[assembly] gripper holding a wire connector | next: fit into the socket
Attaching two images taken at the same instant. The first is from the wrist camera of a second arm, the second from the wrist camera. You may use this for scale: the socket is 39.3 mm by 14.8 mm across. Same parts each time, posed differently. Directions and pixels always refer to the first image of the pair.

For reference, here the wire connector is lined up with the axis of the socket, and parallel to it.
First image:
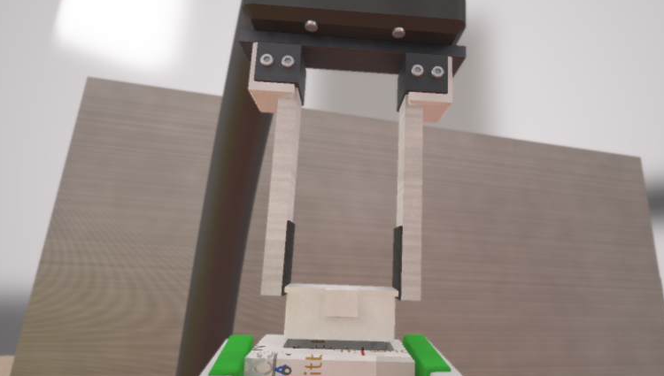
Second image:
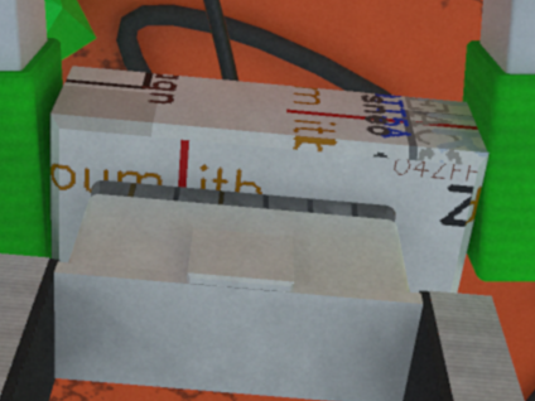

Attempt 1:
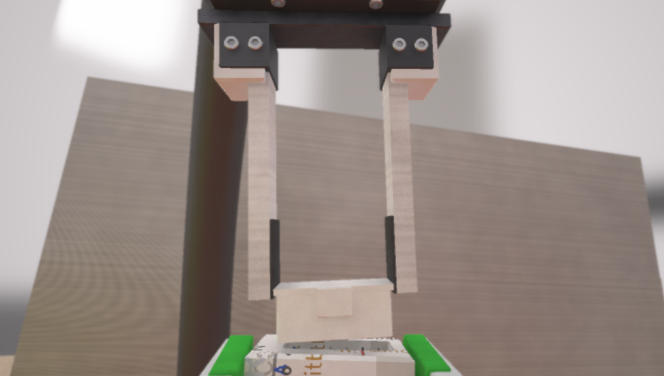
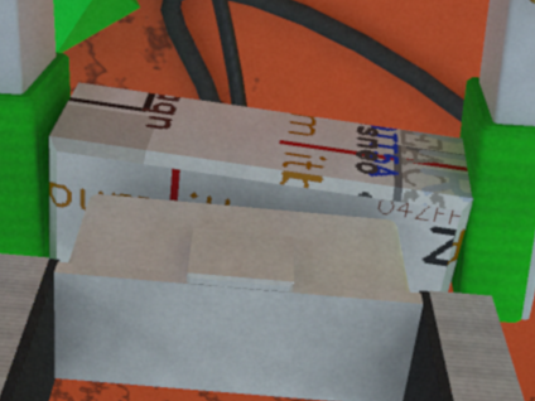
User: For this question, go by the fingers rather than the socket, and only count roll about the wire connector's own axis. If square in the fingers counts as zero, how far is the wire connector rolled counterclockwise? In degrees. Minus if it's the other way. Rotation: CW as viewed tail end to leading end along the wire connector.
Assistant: 0.0
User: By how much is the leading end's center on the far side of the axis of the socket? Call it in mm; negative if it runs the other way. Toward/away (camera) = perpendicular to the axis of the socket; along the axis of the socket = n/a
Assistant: -5.9
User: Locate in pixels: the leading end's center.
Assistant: (335, 334)

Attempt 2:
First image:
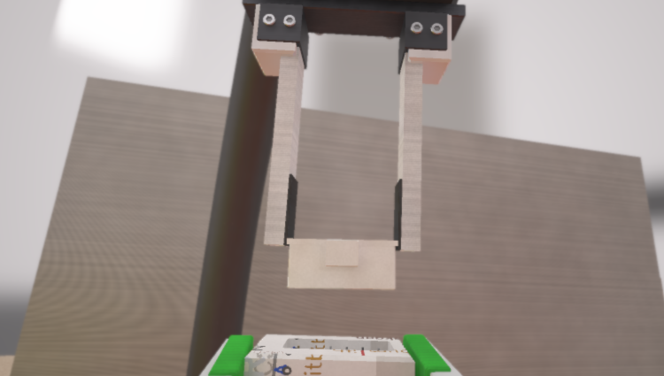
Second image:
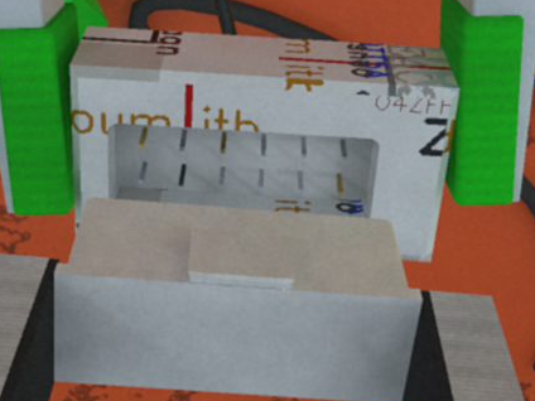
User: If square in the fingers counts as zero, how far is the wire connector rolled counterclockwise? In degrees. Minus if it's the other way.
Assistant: 0.0
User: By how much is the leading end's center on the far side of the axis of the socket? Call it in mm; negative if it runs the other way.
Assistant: 0.0
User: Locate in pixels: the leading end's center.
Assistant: (341, 286)

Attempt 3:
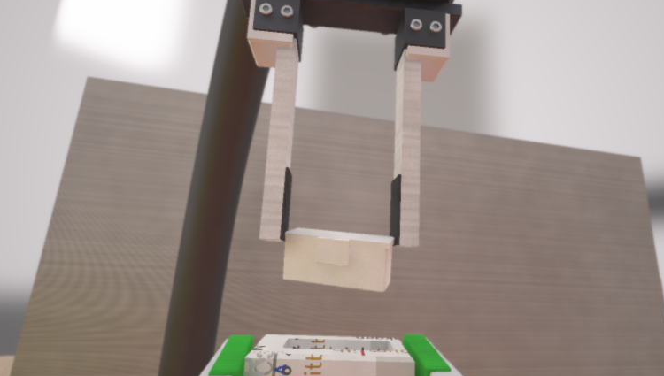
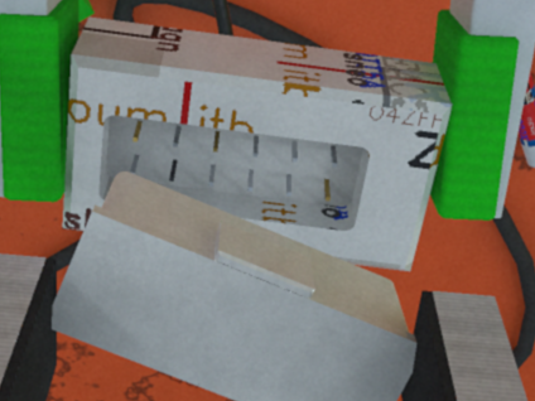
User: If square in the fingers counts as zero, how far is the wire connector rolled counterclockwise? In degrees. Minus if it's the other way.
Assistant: -18.4
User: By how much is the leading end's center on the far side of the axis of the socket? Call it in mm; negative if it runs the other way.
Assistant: 1.5
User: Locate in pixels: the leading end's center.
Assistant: (337, 280)

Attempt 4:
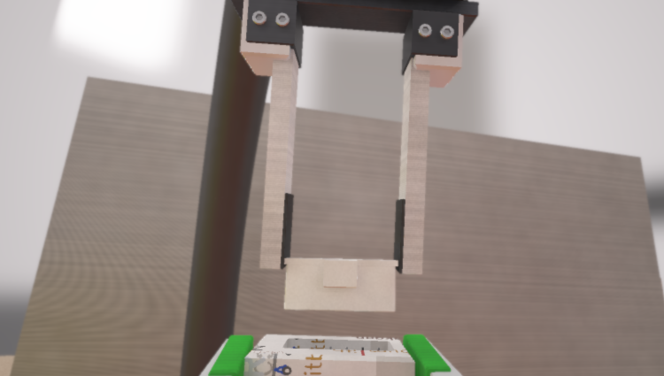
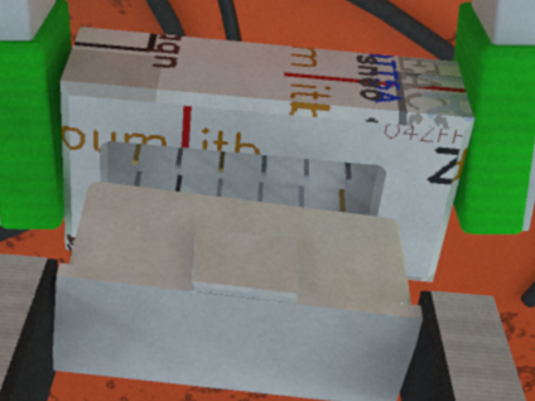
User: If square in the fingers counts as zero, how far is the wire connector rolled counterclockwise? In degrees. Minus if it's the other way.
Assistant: -3.6
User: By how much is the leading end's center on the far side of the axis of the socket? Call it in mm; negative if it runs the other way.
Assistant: -2.9
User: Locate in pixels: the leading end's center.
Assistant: (340, 307)

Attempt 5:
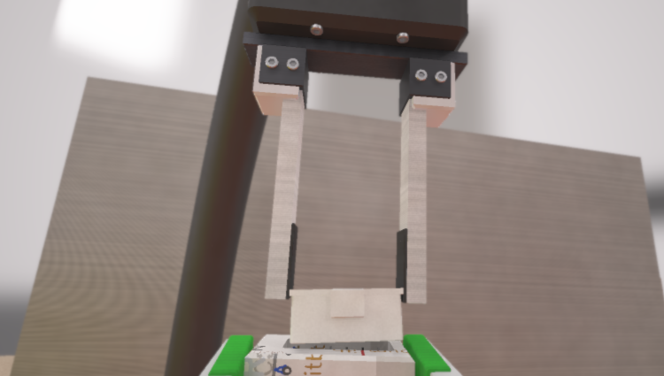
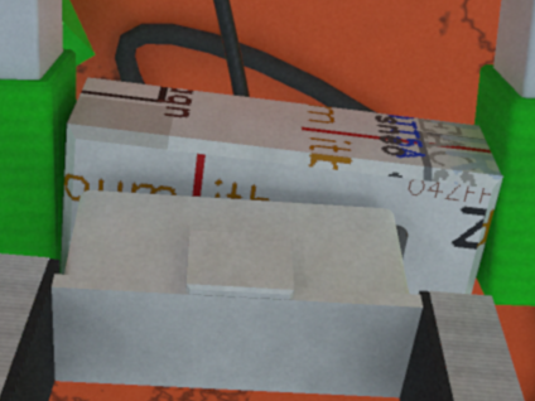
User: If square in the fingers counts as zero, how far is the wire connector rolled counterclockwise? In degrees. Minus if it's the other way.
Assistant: -0.2
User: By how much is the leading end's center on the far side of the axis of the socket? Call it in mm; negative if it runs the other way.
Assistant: -3.3
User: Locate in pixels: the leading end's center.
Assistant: (346, 340)
